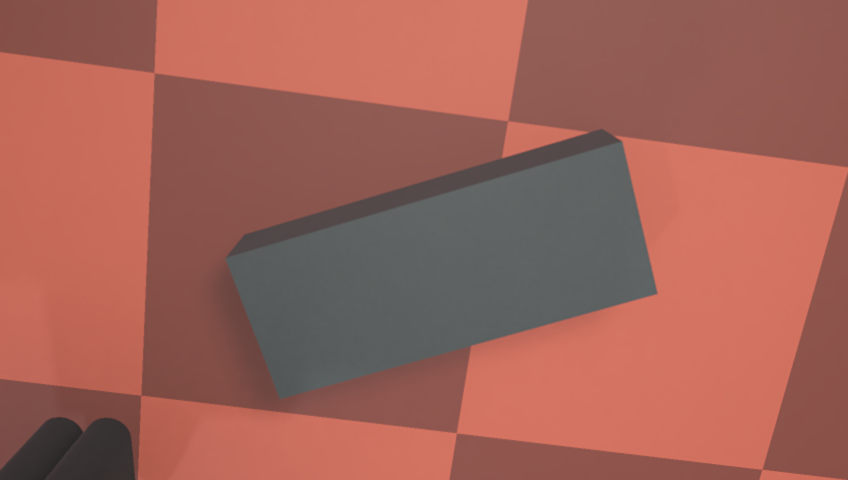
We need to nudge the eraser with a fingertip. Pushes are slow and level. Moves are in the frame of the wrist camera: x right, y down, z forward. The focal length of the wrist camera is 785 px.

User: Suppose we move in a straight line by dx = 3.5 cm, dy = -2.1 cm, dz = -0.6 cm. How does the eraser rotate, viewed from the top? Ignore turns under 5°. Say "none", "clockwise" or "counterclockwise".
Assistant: none

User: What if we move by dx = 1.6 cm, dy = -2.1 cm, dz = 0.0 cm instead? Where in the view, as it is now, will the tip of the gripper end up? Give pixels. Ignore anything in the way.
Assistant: (191, 348)
